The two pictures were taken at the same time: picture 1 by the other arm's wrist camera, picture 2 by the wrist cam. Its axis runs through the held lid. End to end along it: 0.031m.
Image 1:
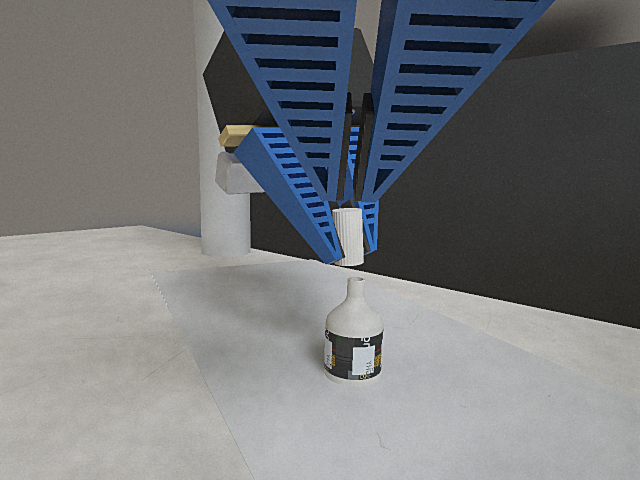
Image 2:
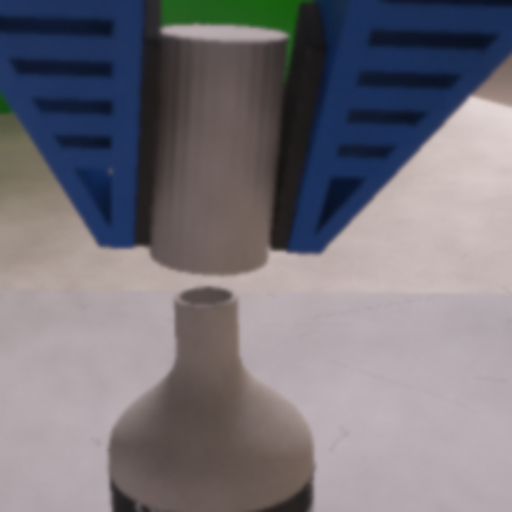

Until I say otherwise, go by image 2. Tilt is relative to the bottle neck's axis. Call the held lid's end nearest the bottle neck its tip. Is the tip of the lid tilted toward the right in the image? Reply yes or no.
no
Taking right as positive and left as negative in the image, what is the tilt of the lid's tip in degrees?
-5°
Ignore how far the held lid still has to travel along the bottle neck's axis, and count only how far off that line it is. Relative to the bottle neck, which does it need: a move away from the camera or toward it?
away
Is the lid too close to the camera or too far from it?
Too close
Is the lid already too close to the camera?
Yes
